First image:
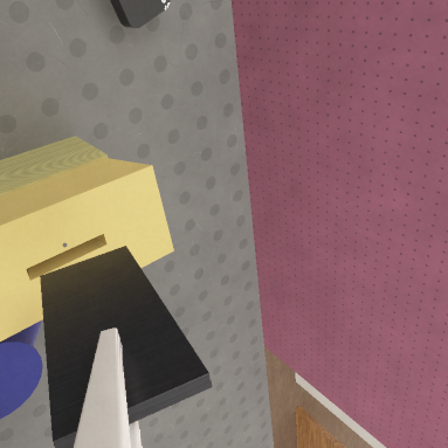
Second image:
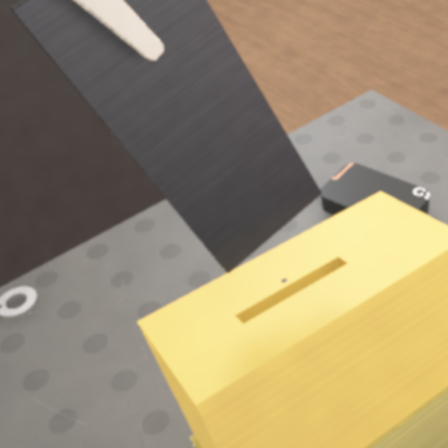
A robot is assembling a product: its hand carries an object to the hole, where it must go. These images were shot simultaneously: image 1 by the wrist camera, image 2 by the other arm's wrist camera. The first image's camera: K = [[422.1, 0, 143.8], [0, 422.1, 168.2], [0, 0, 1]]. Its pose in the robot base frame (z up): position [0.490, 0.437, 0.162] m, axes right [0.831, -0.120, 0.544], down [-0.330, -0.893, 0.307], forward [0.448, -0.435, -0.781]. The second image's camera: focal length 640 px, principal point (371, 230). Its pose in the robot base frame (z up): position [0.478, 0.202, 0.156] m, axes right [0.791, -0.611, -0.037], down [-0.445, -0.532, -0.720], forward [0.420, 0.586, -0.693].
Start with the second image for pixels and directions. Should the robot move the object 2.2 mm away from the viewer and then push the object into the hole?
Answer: No. That move goes the wrong way. Tilt the object's back end 14 degrees to the right and 5 degrees away from the viewer, pivoting on its tip. Move the object 2.2 mm toward the viewer. Then guide it straight in.
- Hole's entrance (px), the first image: (68, 256)
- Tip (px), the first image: (85, 264)
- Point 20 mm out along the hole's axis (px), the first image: (85, 269)
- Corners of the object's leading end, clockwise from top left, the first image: (39, 275), (126, 245), (128, 253), (42, 284)
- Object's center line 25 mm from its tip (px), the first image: (94, 292)
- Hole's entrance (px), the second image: (293, 288)
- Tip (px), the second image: (273, 230)
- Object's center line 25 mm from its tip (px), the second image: (229, 167)
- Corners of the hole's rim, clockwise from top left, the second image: (234, 315), (338, 256), (348, 263), (243, 324)
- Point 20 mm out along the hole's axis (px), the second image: (276, 235)
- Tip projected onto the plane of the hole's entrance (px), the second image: (290, 284)
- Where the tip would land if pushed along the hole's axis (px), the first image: (67, 251)
